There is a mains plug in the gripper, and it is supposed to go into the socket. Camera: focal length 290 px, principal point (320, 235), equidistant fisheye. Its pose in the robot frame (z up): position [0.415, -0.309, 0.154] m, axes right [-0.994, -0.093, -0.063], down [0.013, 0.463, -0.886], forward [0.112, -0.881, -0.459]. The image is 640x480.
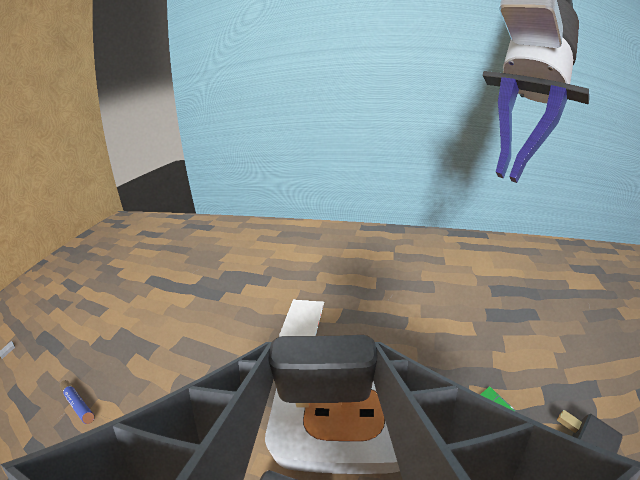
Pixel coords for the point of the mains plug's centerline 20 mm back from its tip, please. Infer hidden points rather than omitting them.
(324, 385)
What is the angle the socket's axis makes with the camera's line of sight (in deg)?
28°
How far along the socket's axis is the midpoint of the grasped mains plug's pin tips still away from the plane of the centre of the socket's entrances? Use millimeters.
1.8 mm
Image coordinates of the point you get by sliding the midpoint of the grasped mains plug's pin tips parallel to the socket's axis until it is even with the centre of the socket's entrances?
(325, 406)
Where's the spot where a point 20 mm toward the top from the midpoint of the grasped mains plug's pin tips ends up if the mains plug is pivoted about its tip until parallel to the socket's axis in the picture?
(322, 383)
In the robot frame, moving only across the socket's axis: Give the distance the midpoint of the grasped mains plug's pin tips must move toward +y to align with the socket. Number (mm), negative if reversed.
+3.6
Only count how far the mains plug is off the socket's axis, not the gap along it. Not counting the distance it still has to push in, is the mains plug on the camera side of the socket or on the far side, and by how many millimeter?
On the far side, 4.6 mm.
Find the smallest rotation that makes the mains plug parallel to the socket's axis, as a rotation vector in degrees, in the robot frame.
[2, 2, 0]
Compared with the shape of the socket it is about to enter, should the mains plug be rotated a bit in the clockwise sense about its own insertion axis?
Yes
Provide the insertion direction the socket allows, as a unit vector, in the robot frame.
[0.00, 0.00, -1.00]
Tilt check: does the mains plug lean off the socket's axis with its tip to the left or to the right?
Left
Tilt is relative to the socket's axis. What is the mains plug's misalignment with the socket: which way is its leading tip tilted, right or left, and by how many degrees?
Left, 2 degrees
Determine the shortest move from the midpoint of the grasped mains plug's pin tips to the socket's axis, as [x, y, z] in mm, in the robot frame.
[-9.7, 3.6, 0.0]
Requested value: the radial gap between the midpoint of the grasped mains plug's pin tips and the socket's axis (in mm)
10.3 mm
